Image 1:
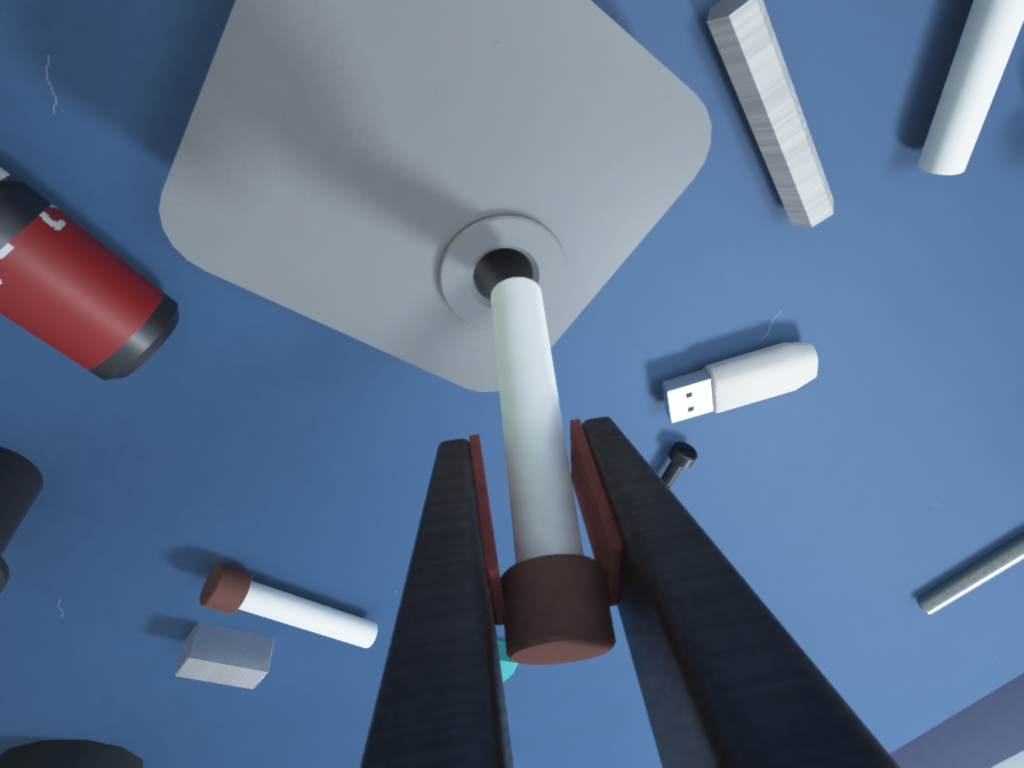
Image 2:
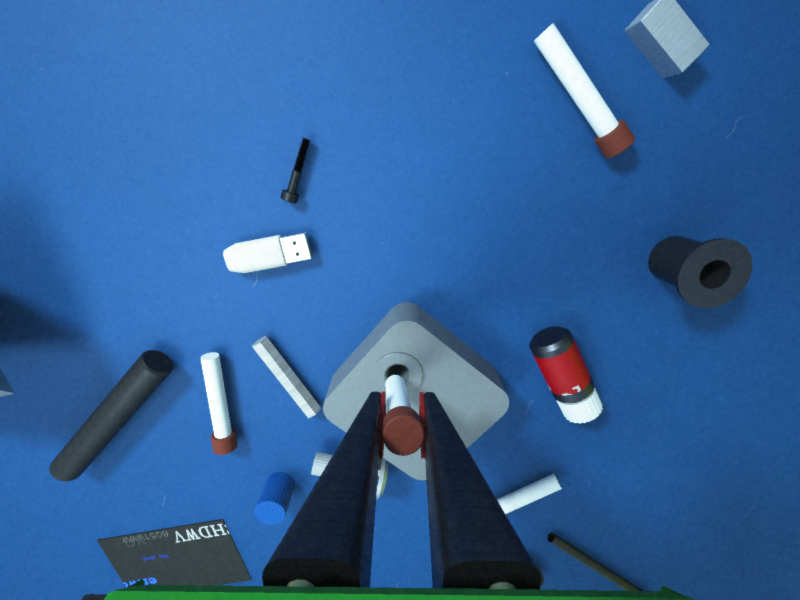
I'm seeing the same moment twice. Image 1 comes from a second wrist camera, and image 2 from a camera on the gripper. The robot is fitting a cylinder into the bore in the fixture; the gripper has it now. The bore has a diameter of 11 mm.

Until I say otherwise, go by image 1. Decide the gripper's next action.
Tilt the cylinder's tail end 6° right and 15° towards the camera, pivoting on its leading end. Shift the cylinder 1.2 mm left. Then slide it straight in.
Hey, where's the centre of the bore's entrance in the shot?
(503, 278)
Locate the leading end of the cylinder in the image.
(516, 295)
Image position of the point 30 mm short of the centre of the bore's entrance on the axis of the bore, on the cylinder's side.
(531, 380)
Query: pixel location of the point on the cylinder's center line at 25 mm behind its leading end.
(531, 419)
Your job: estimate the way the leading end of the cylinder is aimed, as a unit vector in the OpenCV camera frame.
[-0.09, -0.81, 0.58]
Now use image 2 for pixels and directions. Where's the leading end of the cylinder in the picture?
(395, 384)
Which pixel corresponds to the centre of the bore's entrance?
(398, 375)
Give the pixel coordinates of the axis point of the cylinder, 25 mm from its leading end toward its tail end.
(398, 402)
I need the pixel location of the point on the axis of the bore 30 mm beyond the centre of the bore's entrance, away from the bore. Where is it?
(397, 414)
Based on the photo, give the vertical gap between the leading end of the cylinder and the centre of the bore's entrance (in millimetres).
7.0
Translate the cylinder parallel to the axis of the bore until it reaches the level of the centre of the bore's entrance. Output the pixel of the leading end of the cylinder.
(395, 376)
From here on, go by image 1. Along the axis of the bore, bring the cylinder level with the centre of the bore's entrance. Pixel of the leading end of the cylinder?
(510, 275)
